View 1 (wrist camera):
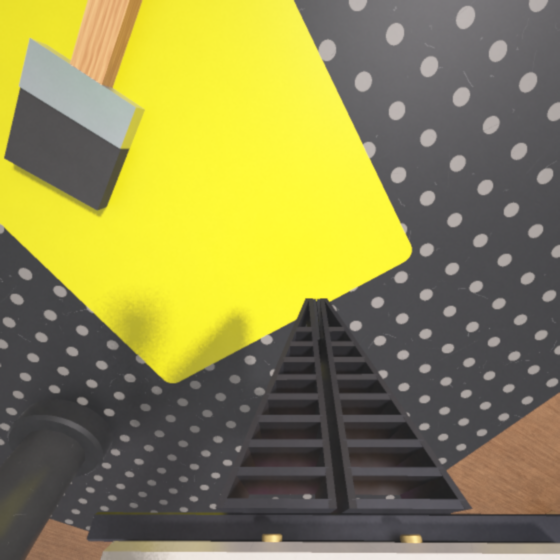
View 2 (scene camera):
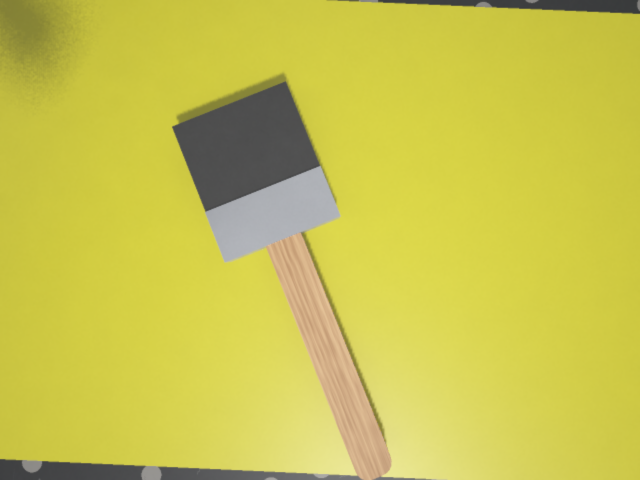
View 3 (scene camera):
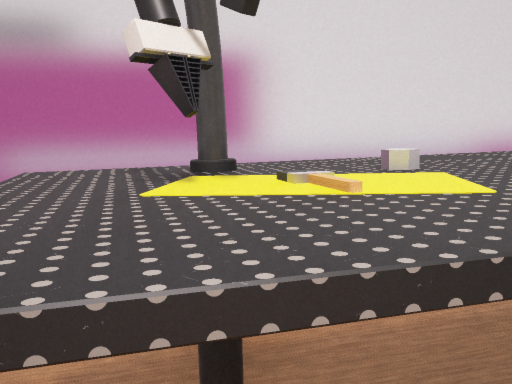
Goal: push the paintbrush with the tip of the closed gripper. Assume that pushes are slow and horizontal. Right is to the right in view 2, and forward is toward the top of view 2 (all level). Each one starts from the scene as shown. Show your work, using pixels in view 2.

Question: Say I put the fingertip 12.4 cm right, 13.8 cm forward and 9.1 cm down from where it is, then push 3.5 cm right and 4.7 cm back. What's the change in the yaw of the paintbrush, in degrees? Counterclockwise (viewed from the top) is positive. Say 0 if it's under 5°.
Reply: Center of mass: [284, 239]
Path: [224, 52] to [292, 143]
Looking along the push, its line passes 3.2 cm left of the center of mass.
Pushing on the left turns it clockwise.
Answer: -10

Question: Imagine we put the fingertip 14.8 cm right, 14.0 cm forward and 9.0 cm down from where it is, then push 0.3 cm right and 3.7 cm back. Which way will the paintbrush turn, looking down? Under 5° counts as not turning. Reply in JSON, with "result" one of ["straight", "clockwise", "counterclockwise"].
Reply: Center of mass: [284, 239]
Path: [269, 48] to [275, 120]
Looking along the push, its line passes 0.1 cm left of the center of mass.
That leaves almost no lever to turn it.
Answer: {"result": "straight"}

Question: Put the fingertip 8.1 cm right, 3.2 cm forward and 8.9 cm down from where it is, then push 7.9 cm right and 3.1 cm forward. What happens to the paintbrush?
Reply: Center of mass: [284, 239]
Path: [134, 261] to [295, 198]
Looking along the push, its line passes 1.7 cm left of the center of mass.
Pushing on the left turns it clockwise.
Answer: It slides, and turns clockwise by about 25° (seen from above).

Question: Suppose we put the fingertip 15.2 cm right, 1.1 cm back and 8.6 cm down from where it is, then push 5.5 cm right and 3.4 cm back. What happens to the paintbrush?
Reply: Center of mass: [284, 239]
Path: [276, 350] to [391, 421]
Looking along the push, its line passes 4.7 cm right of the center of mass.
Pushing on the right turns it counterclockwise.
Answer: It slides, and turns counterclockwise by about 15° (seen from above).

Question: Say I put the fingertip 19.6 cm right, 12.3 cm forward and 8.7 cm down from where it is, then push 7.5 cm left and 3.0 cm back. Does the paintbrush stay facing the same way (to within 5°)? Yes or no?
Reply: Center of mass: [284, 239]
Path: [366, 77] to [216, 137]
Looking along the push, its line passes 5.9 cm right of the center of mass.
Pushing on the right turns it counterclockwise.
Answer: No
